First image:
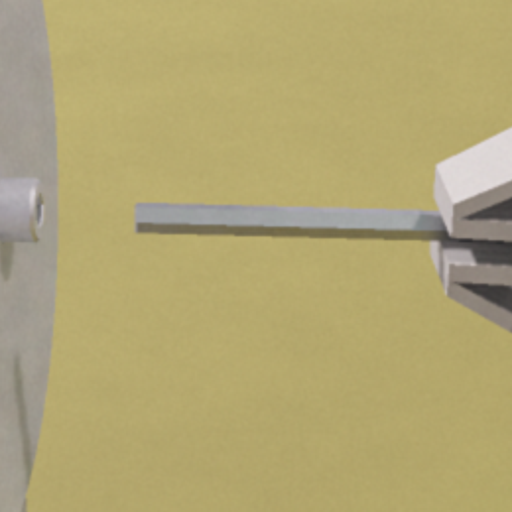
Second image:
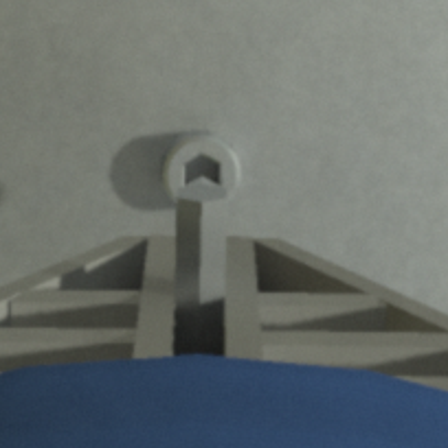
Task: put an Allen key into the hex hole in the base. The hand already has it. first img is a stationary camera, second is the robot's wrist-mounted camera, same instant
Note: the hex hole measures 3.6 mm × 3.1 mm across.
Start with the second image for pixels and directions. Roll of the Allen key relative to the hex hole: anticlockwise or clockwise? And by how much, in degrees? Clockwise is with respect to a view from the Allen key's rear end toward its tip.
clockwise, 3°

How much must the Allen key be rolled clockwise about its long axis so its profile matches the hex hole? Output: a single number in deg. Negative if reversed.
-3

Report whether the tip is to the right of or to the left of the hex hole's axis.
left

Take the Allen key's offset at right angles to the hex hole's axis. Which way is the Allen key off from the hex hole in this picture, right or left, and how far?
Left, 1 mm

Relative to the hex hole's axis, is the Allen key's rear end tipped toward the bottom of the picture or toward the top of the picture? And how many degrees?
down, 9°

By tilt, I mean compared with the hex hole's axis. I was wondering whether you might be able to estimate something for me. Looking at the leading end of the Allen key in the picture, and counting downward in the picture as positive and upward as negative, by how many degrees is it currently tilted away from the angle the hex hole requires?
-9°

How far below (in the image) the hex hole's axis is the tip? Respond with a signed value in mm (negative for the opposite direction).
0
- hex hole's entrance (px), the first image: [39, 210]
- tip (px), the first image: [134, 217]
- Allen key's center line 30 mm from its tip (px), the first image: [415, 225]
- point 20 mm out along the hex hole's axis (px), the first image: [225, 212]
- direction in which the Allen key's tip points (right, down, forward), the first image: [-1.00, -0.03, -0.07]
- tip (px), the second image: [201, 194]
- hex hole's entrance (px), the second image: [202, 174]
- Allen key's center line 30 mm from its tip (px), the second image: [198, 341]
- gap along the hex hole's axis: 10 mm
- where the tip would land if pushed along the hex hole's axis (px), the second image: [194, 175]
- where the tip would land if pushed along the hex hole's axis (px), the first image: [40, 217]

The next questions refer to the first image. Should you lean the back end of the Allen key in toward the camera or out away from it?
toward

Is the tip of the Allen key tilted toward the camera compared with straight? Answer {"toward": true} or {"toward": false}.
{"toward": true}
